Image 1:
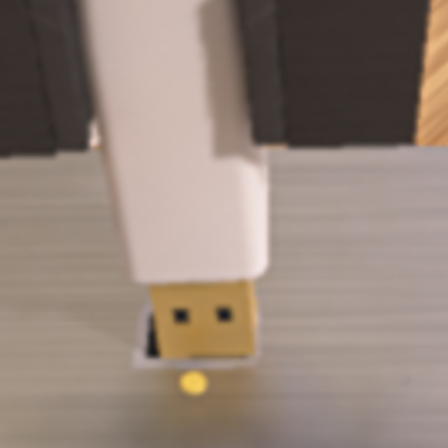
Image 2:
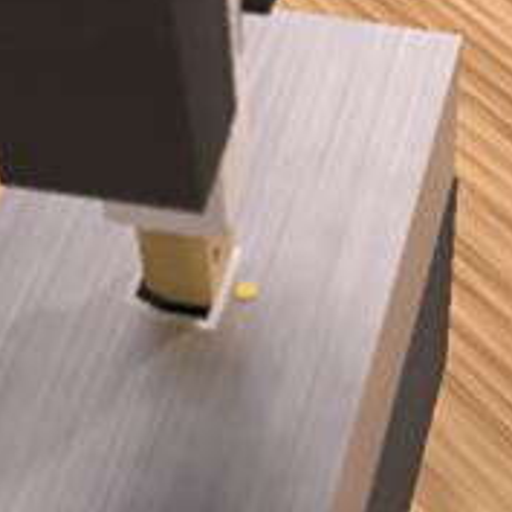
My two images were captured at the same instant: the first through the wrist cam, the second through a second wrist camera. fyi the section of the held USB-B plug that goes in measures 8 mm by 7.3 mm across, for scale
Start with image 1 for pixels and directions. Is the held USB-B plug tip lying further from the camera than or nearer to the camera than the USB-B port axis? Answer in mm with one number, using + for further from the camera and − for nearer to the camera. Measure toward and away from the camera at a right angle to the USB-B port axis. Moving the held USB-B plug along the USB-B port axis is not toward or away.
-1
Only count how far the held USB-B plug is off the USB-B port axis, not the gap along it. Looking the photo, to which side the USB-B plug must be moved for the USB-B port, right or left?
Left
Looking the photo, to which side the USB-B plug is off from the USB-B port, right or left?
Right
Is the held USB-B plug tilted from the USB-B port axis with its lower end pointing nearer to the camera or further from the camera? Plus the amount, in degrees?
0.3 degrees further
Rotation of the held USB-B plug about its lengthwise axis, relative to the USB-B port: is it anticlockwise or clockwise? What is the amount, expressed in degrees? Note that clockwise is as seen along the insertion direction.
1.7 degrees anticlockwise
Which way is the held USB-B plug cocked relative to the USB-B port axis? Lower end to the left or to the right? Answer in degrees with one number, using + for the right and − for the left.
0.2
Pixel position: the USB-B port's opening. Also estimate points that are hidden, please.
[198, 323]
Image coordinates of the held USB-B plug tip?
[209, 325]
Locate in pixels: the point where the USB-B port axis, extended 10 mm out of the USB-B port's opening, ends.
[187, 244]
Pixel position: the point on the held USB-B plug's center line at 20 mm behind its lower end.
[187, 160]
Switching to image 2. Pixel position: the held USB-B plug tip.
[188, 272]
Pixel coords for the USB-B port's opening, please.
[181, 280]
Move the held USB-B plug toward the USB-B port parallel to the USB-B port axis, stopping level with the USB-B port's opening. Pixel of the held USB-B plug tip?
[188, 273]
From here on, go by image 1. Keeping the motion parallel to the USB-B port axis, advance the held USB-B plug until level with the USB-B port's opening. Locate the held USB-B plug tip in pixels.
[210, 327]
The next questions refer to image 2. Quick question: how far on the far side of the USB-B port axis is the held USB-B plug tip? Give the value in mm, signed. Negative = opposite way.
1
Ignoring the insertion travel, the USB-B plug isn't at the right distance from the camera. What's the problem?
It's too far from the camera.
